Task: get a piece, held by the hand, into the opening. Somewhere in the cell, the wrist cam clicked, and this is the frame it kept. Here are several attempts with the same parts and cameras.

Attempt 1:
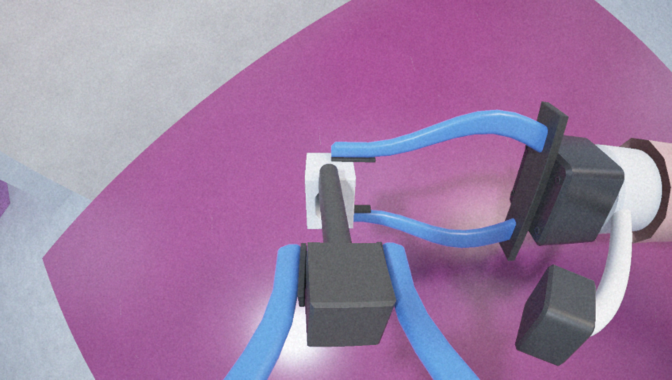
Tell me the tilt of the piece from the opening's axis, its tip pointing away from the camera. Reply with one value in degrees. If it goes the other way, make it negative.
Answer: 0
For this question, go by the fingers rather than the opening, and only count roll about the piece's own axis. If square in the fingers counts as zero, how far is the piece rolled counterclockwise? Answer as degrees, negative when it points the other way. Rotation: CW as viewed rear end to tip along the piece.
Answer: -5
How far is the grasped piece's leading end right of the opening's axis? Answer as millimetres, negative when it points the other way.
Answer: 1.1
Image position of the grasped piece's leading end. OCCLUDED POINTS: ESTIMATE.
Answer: (327, 177)
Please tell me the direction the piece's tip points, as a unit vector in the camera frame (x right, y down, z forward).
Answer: [-0.09, -0.55, 0.83]

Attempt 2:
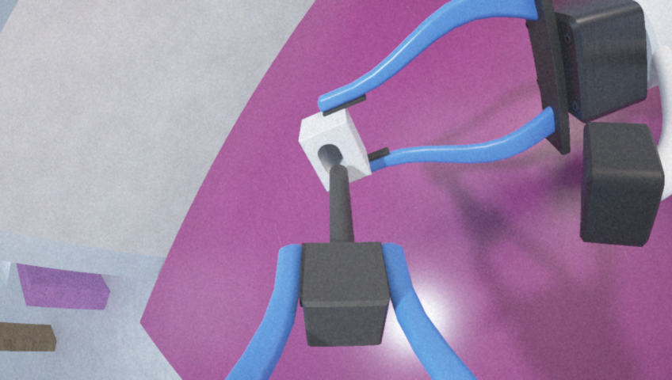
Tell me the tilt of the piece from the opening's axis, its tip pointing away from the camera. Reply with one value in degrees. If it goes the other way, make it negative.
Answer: 1
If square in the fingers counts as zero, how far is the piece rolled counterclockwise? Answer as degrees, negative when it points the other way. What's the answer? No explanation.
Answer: 1
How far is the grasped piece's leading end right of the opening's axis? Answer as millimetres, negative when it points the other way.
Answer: 2.2
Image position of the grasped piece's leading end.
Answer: (338, 178)
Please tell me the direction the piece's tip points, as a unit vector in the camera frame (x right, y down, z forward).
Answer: [-0.02, -0.54, 0.84]

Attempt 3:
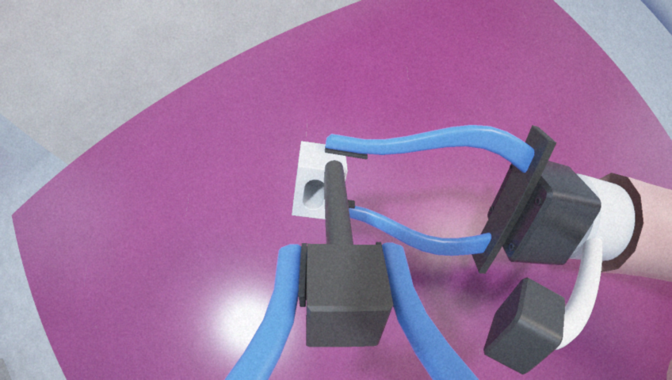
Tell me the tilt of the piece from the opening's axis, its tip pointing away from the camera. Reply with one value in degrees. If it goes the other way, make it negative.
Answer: -2
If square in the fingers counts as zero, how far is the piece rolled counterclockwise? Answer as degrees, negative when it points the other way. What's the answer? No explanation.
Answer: -4
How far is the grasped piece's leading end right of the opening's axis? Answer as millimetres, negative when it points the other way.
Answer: 8.8
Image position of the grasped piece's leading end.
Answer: (333, 173)
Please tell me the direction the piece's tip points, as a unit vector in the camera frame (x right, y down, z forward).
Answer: [-0.05, -0.59, 0.81]

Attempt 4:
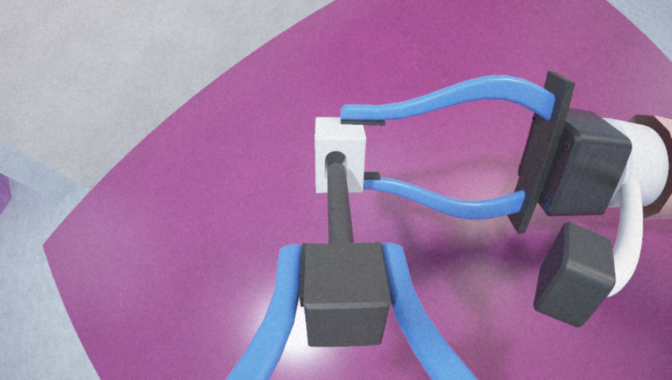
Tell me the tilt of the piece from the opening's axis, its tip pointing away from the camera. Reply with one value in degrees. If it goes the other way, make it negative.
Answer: 0
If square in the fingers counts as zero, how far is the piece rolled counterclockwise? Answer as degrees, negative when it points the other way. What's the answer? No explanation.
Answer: 0
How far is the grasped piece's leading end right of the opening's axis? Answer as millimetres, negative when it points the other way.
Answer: 0.0
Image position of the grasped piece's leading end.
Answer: (336, 176)
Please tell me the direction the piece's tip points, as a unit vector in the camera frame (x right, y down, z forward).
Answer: [-0.03, -0.56, 0.83]

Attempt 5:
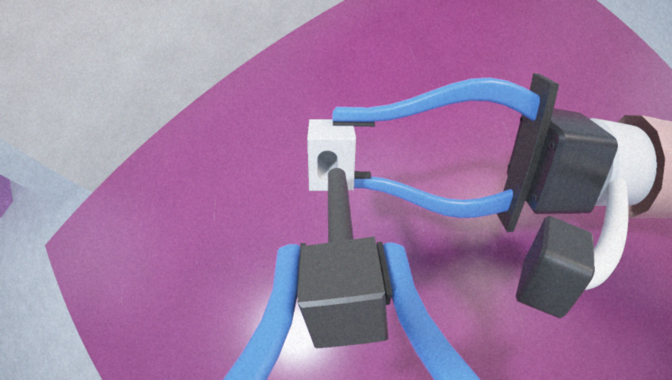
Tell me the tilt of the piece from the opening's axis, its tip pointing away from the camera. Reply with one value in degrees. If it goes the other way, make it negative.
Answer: 2
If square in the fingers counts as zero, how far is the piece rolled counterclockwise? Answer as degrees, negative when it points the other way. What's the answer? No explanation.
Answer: 9
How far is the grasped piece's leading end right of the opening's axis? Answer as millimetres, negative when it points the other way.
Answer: 4.5
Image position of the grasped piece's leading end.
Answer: (337, 181)
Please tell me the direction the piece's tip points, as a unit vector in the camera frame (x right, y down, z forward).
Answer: [-0.03, -0.51, 0.86]

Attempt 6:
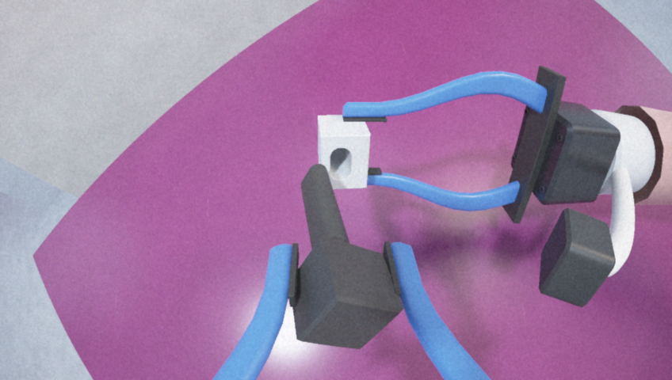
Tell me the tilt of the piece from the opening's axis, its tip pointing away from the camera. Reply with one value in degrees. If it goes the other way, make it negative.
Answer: -1
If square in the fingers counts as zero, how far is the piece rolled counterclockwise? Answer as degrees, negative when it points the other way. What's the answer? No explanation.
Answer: -30
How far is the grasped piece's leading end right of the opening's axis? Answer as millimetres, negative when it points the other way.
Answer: -13.1
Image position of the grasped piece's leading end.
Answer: (313, 177)
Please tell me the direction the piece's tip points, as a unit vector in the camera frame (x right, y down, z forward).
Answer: [-0.18, -0.56, 0.81]
